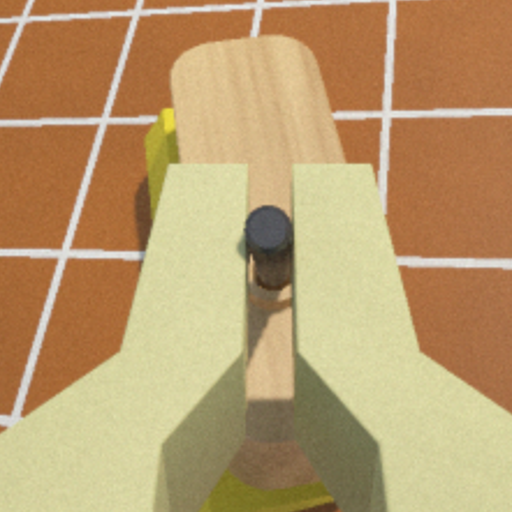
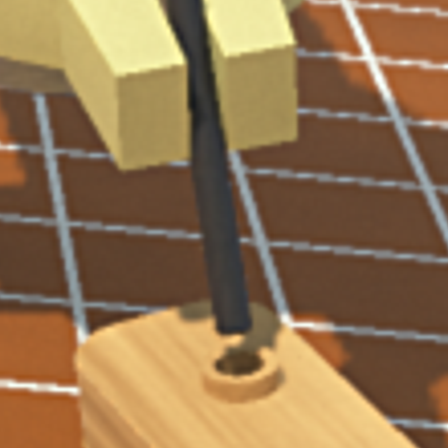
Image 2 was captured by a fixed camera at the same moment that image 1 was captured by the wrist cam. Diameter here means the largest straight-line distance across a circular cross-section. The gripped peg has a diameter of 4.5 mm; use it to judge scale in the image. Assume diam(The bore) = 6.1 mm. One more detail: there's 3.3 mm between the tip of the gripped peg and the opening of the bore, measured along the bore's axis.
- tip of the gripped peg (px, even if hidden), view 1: [273, 269]
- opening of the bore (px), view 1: [273, 270]
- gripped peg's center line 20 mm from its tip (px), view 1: [271, 254]
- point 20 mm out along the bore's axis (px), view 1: [273, 195]
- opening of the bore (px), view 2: [239, 363]
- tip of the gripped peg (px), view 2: [234, 334]
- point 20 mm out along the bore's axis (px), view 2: [227, 217]
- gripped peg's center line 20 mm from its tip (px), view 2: [210, 171]
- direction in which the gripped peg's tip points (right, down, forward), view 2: [0.16, 0.98, 0.08]
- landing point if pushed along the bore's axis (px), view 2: [236, 357]
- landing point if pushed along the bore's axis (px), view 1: [273, 280]
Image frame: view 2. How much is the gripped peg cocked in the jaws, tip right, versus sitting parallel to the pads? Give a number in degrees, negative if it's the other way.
-1
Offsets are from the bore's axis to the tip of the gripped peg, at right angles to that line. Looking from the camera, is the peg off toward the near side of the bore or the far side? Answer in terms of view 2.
Far side
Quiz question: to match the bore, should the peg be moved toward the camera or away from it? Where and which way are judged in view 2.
Toward it
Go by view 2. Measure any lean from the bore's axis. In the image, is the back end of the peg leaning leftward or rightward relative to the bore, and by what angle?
Leftward, 4°
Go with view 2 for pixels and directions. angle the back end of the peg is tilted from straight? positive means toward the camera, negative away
-22°
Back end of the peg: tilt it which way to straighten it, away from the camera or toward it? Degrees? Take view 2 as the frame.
Toward the camera, 22°
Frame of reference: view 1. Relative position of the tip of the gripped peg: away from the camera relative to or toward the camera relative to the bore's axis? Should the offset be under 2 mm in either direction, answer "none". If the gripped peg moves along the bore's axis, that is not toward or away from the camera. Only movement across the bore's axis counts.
none
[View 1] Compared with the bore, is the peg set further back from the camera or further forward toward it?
Further forward
